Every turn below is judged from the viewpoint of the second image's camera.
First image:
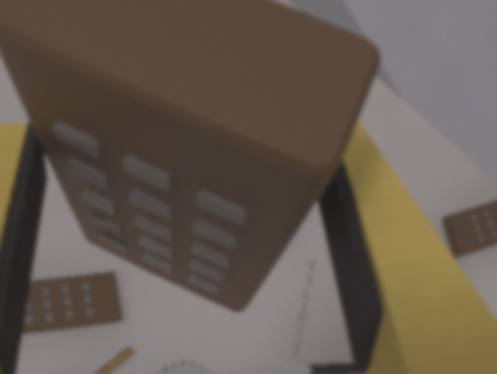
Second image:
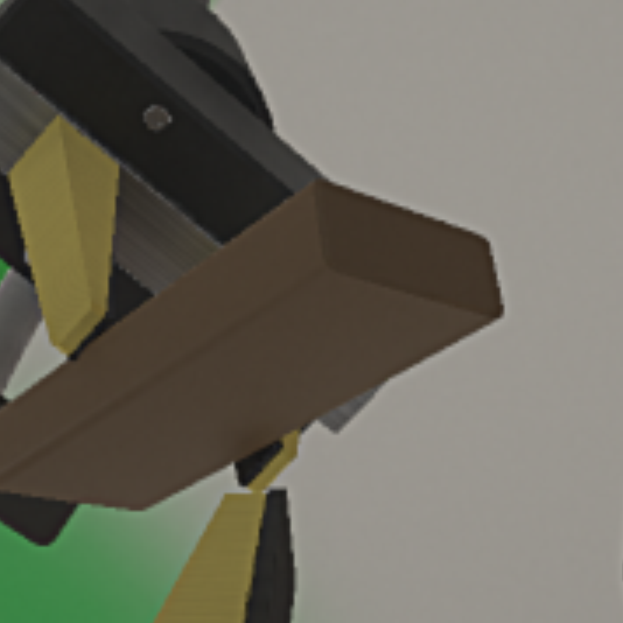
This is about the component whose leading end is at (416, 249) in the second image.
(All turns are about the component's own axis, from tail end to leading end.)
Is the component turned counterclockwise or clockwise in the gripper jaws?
counterclockwise

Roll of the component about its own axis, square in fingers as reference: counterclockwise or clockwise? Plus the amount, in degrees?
27 deg counterclockwise

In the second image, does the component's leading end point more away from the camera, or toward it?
toward
